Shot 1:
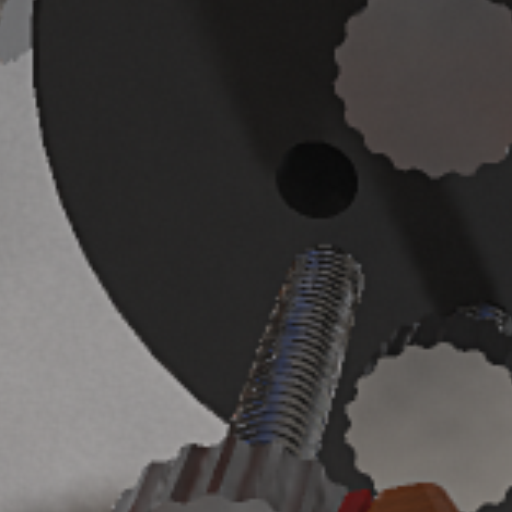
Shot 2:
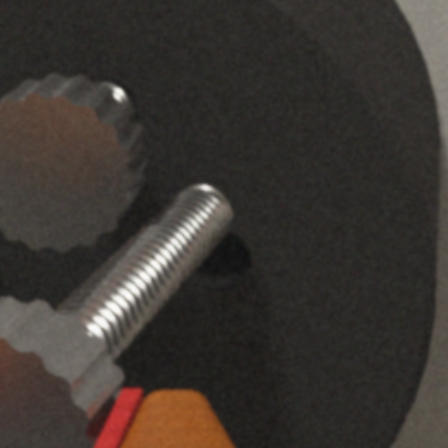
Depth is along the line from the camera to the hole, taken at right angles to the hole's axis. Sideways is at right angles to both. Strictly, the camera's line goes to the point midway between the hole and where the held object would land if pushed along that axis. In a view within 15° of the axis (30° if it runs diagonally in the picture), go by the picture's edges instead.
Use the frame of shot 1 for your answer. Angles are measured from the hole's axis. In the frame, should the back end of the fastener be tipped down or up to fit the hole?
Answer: up
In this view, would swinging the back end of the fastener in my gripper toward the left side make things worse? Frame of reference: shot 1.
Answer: No
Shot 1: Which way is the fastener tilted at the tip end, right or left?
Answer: Left
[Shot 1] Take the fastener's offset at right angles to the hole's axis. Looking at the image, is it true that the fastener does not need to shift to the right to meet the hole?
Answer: Yes
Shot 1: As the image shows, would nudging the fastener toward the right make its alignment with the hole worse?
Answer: Yes
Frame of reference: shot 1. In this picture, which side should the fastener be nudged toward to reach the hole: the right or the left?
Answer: It should be nudged toward the left.
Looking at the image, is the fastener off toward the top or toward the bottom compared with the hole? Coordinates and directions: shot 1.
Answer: It's off toward the bottom of the image.
